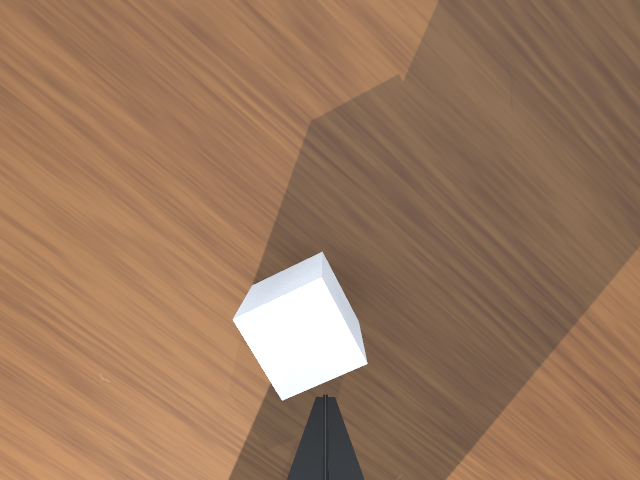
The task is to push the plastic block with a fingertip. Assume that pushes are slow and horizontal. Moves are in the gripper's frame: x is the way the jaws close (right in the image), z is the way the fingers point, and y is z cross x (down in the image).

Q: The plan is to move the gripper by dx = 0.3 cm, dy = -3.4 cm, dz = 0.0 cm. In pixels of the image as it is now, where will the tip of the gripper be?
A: (333, 323)

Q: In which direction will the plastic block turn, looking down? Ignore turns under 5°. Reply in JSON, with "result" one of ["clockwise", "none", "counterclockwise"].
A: {"result": "counterclockwise"}

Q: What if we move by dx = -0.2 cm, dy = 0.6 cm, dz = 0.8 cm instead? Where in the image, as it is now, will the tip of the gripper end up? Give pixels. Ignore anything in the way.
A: (319, 405)

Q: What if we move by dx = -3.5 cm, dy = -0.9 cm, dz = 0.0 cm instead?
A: (231, 385)

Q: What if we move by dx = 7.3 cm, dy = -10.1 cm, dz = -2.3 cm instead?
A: (637, 110)
